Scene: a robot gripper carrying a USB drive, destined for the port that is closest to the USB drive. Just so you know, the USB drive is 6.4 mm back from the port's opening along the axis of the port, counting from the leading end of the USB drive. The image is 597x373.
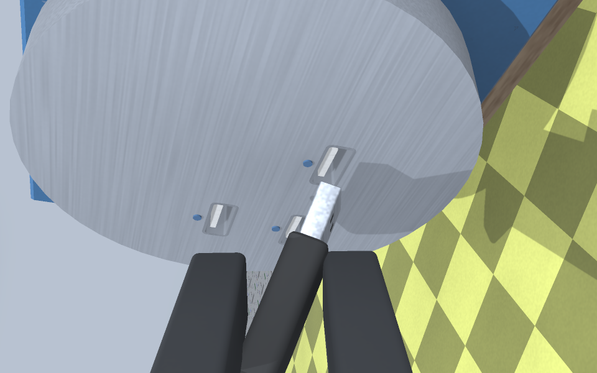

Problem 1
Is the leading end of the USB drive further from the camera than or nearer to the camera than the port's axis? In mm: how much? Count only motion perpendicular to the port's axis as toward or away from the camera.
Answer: further, 1 mm
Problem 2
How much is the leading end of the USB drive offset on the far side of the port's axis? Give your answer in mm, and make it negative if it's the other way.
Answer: 1
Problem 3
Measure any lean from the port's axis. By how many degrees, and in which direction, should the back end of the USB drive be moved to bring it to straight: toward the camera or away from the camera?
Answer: 12.6°, toward the camera
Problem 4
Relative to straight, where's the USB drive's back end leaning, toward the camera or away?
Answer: It's leaning away from the camera.
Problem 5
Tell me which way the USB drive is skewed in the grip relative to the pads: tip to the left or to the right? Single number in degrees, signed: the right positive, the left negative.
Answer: 22.5
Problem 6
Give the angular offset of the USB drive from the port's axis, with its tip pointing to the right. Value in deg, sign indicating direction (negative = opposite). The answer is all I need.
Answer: 23.4
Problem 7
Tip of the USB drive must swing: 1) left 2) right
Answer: 1
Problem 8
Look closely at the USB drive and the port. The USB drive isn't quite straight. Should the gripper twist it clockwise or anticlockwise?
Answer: clockwise
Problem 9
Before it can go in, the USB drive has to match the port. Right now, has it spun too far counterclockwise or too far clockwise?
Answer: counterclockwise
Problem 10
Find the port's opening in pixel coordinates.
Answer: (331, 166)
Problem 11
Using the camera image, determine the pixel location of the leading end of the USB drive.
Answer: (331, 194)
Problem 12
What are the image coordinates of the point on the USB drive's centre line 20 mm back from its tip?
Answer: (295, 282)
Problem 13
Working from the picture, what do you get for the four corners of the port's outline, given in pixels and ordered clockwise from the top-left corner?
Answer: (329, 146), (353, 150), (333, 185), (311, 181)
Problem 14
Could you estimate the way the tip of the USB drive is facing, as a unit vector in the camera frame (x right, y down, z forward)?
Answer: [0.37, -0.86, 0.34]
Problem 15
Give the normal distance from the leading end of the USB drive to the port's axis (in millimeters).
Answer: 1 mm
